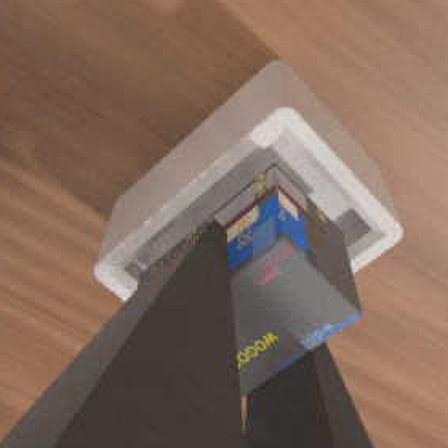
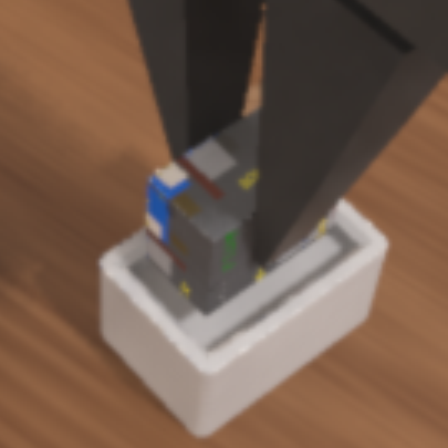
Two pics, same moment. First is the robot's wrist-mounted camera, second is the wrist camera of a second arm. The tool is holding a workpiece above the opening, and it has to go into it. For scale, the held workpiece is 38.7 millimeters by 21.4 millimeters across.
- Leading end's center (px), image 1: [239, 252]
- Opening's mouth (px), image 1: [245, 254]
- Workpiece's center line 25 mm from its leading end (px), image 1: [239, 323]
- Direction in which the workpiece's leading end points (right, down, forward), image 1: [0.00, -0.54, 0.84]
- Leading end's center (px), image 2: [239, 243]
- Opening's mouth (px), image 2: [244, 251]
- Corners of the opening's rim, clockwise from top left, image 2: [126, 262], [276, 162], [361, 240], [209, 348]
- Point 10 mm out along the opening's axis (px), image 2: [247, 226]
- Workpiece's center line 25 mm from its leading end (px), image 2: [247, 177]
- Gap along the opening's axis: 1 mm
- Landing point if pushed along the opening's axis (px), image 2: [238, 246]
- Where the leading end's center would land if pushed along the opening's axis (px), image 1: [239, 249]
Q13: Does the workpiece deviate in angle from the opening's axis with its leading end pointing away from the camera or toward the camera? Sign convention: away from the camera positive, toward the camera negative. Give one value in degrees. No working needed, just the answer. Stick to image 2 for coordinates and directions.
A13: 0
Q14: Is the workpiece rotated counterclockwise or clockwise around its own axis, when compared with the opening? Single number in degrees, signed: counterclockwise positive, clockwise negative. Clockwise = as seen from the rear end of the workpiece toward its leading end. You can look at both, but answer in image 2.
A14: 0
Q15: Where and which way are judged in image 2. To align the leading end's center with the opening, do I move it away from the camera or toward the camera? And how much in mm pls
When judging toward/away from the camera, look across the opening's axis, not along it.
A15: Toward, 1 mm
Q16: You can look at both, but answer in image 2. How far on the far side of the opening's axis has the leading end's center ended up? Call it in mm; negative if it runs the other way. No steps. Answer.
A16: 1
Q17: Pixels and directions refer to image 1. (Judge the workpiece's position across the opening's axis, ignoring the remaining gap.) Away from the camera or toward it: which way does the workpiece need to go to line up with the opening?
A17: away
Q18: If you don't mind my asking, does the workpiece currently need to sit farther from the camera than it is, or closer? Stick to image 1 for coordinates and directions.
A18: farther
